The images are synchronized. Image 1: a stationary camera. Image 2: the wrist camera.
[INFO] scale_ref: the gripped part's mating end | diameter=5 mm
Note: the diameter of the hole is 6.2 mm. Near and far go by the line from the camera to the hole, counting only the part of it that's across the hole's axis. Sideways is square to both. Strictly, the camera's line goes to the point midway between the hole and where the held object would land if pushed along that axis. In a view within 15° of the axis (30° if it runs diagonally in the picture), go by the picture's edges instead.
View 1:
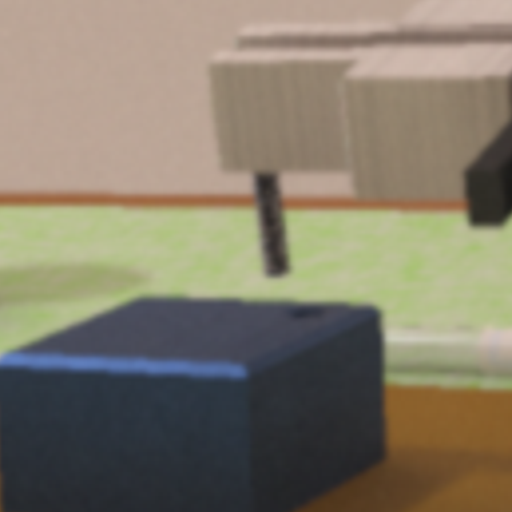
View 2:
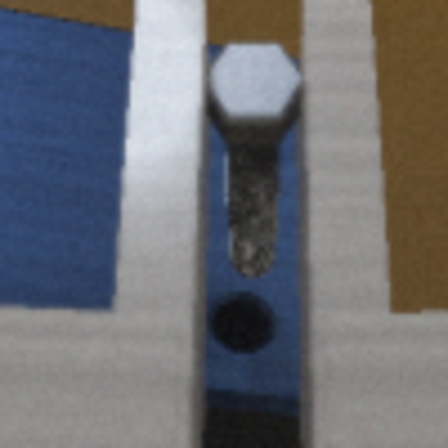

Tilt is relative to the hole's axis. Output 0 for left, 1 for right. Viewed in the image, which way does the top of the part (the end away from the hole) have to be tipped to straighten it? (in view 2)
1
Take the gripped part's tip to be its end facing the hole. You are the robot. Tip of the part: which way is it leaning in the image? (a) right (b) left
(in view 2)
a
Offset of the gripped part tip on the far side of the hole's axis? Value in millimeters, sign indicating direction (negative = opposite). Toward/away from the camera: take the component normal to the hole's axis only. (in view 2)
+4.2
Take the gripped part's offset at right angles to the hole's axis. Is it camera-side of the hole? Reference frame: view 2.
No.
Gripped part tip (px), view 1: (277, 273)
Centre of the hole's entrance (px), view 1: (305, 312)
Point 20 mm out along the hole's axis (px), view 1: (301, 195)
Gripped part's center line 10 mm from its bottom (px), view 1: (270, 218)
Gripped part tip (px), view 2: (252, 258)
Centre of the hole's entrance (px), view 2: (242, 322)
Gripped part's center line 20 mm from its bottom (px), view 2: (253, 167)
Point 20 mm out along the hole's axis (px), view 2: (283, 248)
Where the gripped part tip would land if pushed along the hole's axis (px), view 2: (240, 282)
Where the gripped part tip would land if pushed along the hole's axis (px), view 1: (278, 311)
